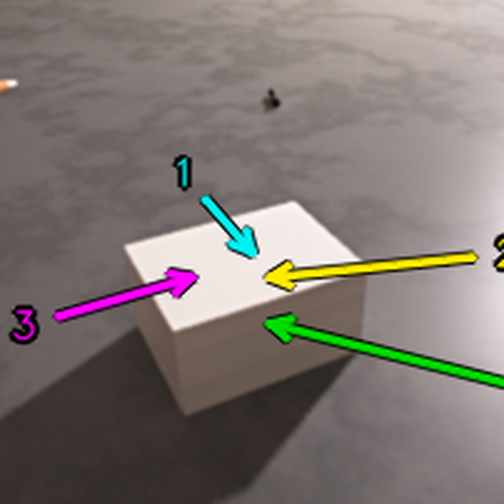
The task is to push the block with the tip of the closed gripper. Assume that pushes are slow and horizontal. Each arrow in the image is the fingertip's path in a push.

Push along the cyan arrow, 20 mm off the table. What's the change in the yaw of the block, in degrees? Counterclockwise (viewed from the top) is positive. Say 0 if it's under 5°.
-22
